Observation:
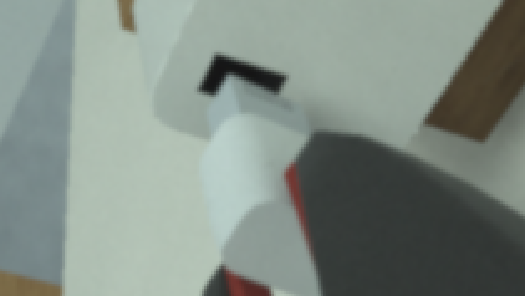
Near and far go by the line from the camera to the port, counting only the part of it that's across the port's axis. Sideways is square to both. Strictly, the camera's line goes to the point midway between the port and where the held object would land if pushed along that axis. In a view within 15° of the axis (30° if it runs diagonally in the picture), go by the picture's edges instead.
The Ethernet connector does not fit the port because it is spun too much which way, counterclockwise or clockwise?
clockwise
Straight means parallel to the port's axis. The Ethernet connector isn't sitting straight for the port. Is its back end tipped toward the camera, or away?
Toward
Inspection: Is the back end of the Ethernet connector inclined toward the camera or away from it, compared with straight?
The back end is inclined 2° toward the camera.
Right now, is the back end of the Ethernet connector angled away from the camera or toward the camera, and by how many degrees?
Toward the camera, 2 degrees
